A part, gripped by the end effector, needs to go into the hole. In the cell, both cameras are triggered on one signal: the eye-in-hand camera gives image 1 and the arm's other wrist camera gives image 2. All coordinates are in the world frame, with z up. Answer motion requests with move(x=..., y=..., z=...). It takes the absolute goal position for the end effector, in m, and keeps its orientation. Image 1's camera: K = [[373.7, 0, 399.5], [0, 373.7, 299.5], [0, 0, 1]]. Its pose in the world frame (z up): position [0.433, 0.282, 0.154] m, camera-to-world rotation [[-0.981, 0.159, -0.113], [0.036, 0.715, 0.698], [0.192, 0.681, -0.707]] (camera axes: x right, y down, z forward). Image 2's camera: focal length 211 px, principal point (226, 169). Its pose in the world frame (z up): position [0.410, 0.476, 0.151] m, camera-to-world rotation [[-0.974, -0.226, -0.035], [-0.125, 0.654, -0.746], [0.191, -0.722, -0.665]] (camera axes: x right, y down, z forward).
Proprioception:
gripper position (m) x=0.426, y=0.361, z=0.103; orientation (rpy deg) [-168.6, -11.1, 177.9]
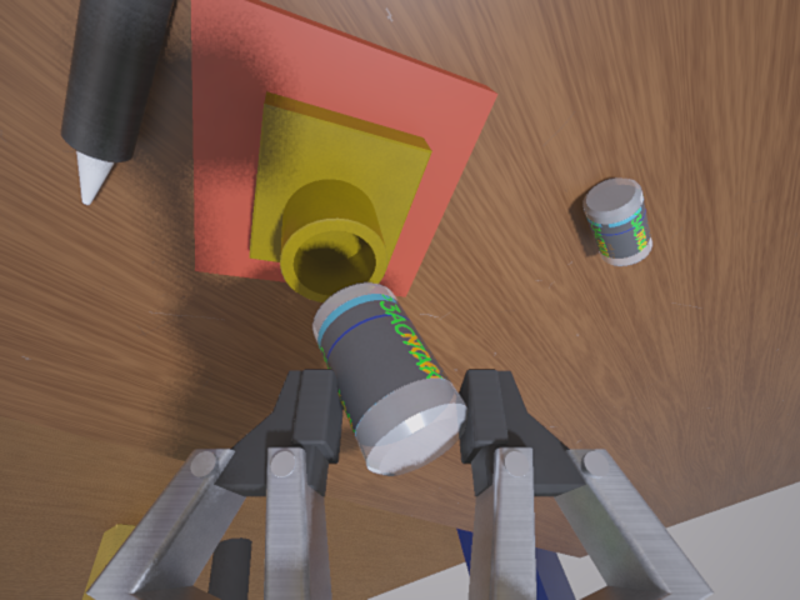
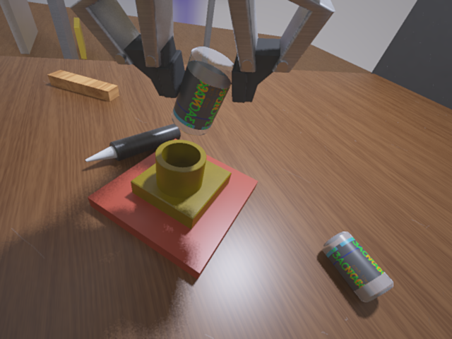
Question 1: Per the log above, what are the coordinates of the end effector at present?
x=0.426, y=0.361, z=0.103

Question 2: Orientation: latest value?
[-168.6, -11.1, 177.9]

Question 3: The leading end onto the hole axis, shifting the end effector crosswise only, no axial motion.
move(x=0.430, y=0.363, z=0.103)

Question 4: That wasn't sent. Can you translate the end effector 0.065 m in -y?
move(x=0.426, y=0.296, z=0.103)
